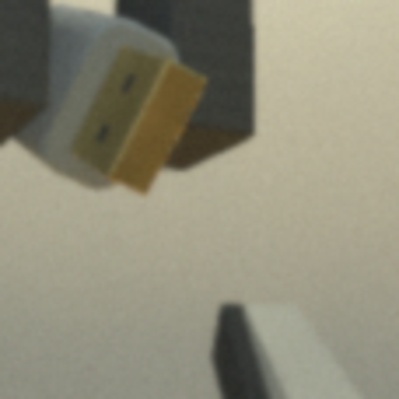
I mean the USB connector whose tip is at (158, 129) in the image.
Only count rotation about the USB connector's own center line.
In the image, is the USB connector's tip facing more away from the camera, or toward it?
toward
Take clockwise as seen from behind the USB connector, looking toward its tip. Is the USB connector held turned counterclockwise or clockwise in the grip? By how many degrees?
counterclockwise, 17°
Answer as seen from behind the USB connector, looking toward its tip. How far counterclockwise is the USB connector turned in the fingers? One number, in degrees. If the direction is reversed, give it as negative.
+17
